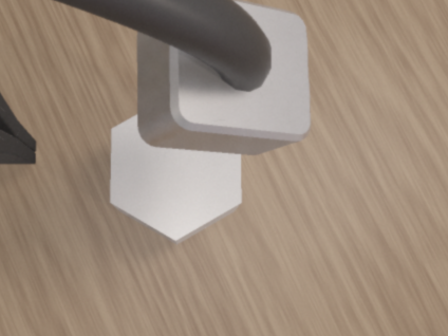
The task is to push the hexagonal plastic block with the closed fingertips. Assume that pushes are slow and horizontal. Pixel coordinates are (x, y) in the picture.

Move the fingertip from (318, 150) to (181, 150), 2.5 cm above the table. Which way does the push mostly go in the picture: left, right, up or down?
left

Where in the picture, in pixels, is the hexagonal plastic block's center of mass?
(176, 172)

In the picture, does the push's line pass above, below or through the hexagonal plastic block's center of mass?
Above it

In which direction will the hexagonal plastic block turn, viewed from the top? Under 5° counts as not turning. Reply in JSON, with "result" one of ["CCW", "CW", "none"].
{"result": "CCW"}
